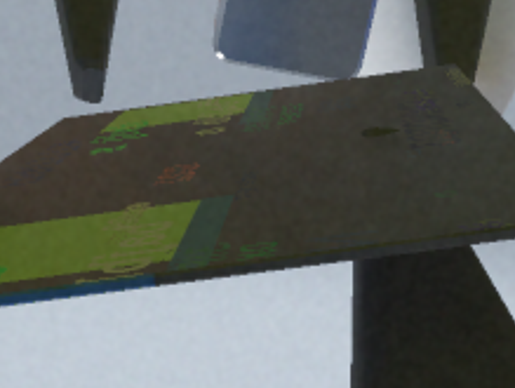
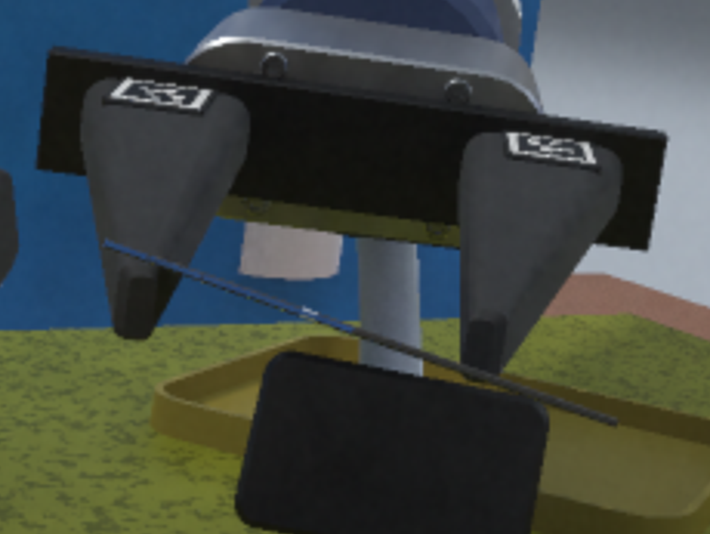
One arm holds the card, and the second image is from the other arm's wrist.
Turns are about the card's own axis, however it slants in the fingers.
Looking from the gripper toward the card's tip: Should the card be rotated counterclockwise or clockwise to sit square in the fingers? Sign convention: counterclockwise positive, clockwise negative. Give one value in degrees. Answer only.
-12
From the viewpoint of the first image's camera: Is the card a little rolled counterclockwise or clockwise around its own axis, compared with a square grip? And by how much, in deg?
Counterclockwise, 12 degrees
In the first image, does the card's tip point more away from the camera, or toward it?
Away
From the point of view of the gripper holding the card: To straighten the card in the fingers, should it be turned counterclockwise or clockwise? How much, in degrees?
Clockwise, 12 degrees
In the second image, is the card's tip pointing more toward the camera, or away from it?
Toward
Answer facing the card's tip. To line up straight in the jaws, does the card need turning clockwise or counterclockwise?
Counterclockwise
